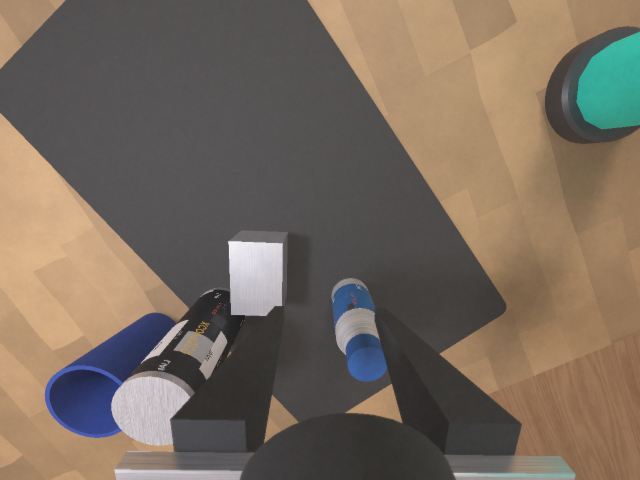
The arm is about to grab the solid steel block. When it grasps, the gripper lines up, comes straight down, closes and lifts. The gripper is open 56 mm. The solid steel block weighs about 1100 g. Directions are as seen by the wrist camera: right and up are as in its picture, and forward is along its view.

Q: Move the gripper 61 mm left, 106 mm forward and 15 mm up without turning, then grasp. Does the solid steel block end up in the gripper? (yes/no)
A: yes

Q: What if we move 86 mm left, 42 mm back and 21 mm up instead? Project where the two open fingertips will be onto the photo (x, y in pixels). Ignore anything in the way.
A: (92, 289) and (211, 292)

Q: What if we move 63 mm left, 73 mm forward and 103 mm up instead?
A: (222, 172) and (286, 174)
